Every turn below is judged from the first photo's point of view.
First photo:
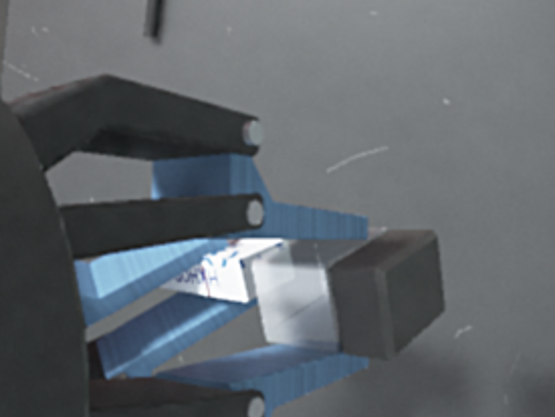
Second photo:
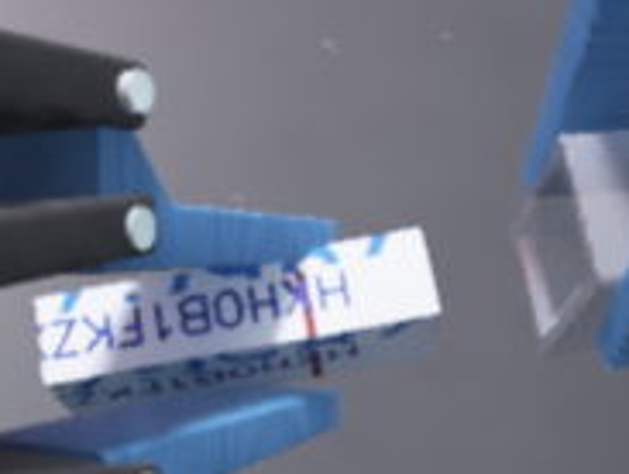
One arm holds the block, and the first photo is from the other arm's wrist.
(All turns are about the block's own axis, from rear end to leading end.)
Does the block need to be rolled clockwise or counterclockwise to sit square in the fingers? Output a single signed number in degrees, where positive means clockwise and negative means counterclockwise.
-24

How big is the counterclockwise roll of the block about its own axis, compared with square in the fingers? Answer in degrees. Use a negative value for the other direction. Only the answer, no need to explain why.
-24
